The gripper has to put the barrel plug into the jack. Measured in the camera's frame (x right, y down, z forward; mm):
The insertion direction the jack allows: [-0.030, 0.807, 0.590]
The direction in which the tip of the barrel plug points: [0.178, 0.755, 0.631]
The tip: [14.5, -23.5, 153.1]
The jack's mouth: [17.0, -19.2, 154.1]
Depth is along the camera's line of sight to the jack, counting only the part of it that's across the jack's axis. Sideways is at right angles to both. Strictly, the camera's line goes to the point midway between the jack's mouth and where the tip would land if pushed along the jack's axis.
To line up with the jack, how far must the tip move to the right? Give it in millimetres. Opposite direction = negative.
2.8

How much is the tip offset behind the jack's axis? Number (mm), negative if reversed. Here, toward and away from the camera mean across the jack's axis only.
1.4

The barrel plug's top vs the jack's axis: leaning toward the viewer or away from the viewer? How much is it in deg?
toward, 5°

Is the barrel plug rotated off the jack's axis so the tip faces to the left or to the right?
right
